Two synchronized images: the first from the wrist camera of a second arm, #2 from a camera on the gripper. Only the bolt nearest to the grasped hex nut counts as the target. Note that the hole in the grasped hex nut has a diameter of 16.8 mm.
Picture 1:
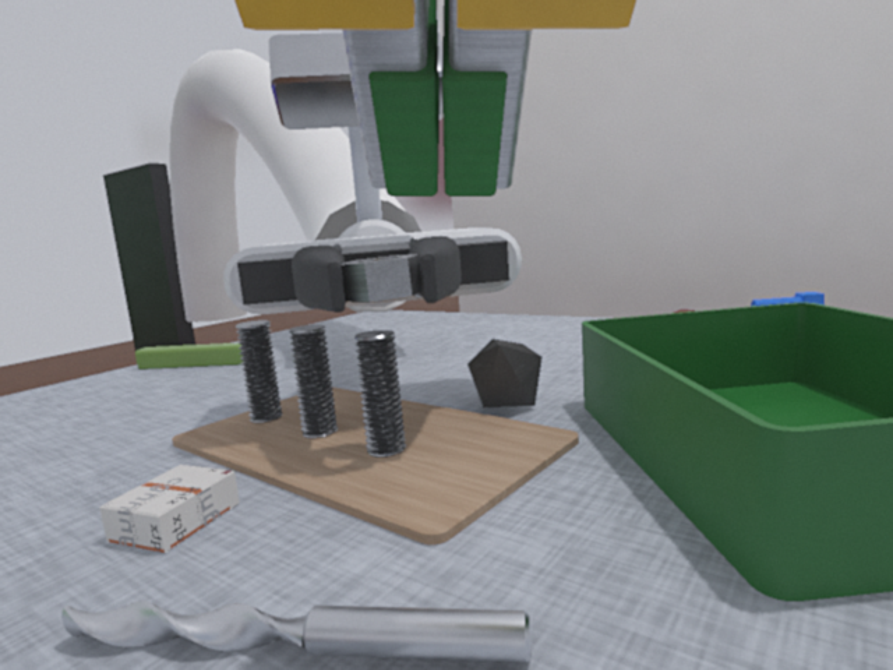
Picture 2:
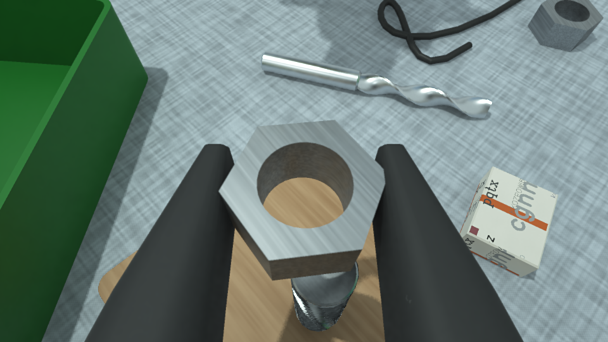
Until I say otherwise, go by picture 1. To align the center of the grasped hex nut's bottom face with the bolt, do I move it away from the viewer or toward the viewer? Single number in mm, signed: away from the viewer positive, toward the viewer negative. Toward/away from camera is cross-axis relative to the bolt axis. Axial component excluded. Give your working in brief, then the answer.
Picture 1: bottom at (384, 296), bolt at (374, 333)
Picture 2: bottom at (302, 213), bolt at (324, 270)
Let g be the gap along the axis, d the offset away from picture 1's camera, and s the offset to the right in picture 1
s ≈ 5.1 mm
In picture 1 it looks 12.9 mm out along the axis: 0.98 g + 0.17 d = 12.9
In picture 2 it looks 10.2 mm out along the axis: 0.26 g - 0.95 d - 0.18 s = 10.2
Solving: g = 14.5 mm, d = -7.7 mm
Answer: 7.7

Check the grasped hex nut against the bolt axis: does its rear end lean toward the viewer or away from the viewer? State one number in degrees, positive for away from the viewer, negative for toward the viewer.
0

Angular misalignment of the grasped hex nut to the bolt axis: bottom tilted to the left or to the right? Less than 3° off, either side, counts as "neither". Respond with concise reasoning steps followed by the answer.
Bottom at (384, 296)
10 mm back along its center line: (381, 269)
If it were straight, that would be at (382, 269)
The difference has a component of 0.9 px to the left
At about 2.79 px/mm, that's 0.9 / 2.79 = 0.3 mm
Its rear end leans asin(0.3 / 10) = 2° that way, so its bottom points to the right
Answer: neither
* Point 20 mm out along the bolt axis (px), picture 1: (369, 281)
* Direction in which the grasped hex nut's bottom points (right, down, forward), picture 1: [0.11, 0.98, 0.19]
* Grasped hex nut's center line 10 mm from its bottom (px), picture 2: (304, 191)
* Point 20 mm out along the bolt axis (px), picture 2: (330, 241)
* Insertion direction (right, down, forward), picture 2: [0.00, 0.49, 0.87]
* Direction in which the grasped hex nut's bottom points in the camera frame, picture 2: [-0.03, 0.49, 0.87]
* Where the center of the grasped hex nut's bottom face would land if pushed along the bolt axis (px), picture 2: (303, 237)
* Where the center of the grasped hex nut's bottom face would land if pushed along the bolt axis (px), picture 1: (388, 335)

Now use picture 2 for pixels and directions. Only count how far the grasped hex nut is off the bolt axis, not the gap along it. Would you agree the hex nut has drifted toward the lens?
No

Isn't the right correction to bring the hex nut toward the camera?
Yes

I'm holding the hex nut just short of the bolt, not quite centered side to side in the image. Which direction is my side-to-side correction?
Rightward.

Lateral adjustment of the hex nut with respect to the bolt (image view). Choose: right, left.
Right
